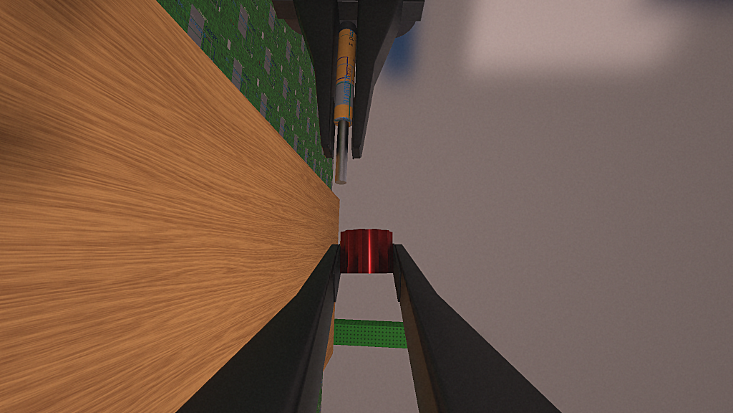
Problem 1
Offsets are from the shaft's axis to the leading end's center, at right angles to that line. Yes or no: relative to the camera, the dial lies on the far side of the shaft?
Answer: Yes

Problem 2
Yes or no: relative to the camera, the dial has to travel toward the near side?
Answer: Yes

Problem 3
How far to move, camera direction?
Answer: 11.4 mm toward the camera.

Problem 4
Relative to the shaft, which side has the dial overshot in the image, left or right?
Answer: Right

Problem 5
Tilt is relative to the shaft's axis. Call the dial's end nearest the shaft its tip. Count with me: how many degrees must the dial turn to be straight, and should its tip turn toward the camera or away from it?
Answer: 2 degrees, away from the camera.

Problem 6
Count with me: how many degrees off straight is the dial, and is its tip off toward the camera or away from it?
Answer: 2 degrees, toward the camera.
